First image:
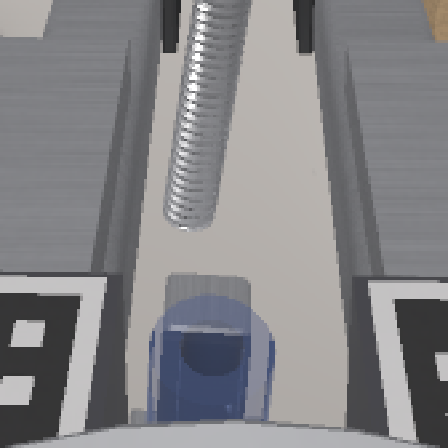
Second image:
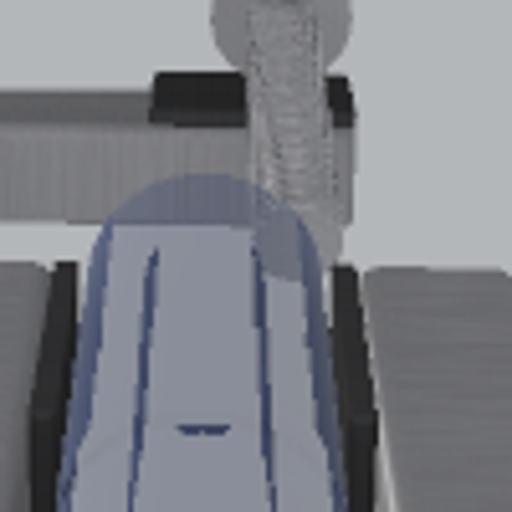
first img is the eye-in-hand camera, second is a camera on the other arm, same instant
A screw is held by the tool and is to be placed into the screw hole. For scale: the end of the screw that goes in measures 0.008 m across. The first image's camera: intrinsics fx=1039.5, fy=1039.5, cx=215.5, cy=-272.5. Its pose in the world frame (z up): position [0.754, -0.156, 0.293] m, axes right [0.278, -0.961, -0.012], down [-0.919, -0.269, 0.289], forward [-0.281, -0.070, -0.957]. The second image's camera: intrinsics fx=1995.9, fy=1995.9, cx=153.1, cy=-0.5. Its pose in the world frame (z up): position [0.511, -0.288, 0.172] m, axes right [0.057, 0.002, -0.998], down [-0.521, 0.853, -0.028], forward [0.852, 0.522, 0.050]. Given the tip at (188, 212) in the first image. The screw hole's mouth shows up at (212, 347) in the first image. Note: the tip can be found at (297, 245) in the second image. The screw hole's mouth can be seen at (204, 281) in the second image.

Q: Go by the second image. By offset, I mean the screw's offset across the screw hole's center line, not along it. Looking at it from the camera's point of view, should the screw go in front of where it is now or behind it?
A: front

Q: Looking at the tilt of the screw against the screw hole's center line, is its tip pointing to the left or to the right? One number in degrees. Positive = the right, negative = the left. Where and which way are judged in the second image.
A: 0

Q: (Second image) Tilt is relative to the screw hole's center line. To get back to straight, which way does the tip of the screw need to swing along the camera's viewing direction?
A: Toward the camera

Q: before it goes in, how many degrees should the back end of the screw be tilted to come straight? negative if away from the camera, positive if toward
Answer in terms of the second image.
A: -4°
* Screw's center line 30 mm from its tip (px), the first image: (216, 39)
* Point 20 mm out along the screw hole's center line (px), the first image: (221, 236)
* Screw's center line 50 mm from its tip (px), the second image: (280, 12)
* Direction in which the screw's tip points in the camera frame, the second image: [-0.03, 0.39, -0.92]
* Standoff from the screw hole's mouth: 16.3 mm
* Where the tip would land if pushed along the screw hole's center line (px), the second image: (305, 337)
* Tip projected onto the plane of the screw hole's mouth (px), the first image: (182, 299)

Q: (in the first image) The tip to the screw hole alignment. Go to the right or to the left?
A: Right

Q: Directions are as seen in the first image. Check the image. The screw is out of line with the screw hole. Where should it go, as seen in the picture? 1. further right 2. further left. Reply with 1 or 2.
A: 1
